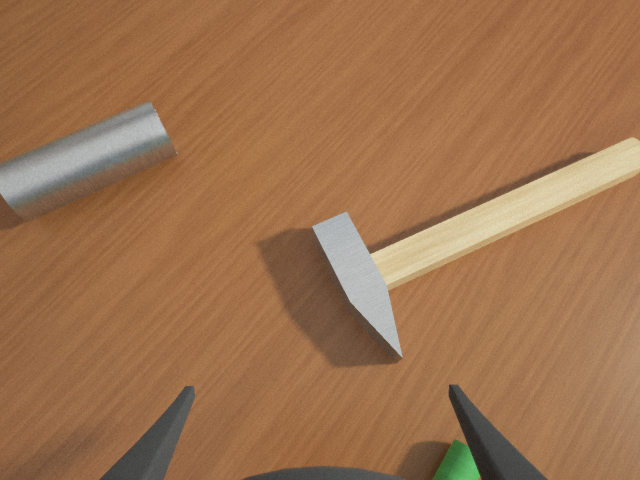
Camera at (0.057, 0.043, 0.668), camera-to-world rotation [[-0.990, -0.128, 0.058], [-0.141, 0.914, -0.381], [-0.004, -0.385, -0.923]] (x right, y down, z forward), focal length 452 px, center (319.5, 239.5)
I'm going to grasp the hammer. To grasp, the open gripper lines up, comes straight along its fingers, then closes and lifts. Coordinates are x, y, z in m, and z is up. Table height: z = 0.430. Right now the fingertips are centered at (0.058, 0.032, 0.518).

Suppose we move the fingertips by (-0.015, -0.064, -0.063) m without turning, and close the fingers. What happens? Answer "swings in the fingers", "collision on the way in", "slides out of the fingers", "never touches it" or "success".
never touches it
